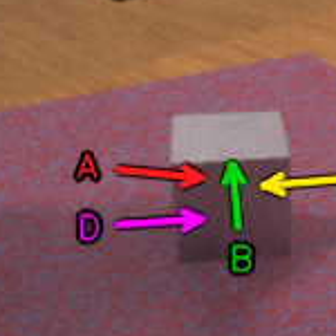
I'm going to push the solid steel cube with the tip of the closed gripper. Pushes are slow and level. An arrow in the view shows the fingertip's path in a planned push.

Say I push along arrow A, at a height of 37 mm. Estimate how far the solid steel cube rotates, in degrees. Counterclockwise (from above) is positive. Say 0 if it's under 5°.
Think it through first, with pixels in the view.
The push goes from (118, 169) to (201, 177).
In the view, it goes mostly right.
The center of mass is at (231, 184). Projected to the push's height, it's at (229, 152).
The push's line passes below the center of mass.
Pushing right, below the center of mass, turns it counterclockwise.
Answer: 19
